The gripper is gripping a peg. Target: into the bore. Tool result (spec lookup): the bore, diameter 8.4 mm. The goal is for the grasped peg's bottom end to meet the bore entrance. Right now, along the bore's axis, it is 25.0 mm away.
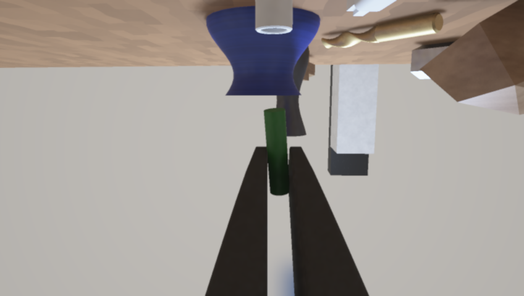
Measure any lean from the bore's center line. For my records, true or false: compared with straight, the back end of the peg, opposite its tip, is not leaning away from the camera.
False

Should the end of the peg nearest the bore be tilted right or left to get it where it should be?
right

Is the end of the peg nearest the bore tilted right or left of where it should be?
left

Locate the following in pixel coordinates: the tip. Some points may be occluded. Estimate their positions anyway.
[274, 109]

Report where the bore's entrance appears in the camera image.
[273, 30]

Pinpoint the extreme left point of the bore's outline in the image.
[260, 30]

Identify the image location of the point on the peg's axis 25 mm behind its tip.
[279, 179]

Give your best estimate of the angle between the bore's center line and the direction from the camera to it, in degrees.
79°

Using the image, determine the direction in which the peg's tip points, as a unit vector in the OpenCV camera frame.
[-0.08, -0.95, -0.30]

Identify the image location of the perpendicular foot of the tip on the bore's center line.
[273, 109]

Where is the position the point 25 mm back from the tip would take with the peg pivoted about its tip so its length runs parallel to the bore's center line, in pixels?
[274, 183]

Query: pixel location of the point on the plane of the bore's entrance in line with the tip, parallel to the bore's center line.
[274, 30]
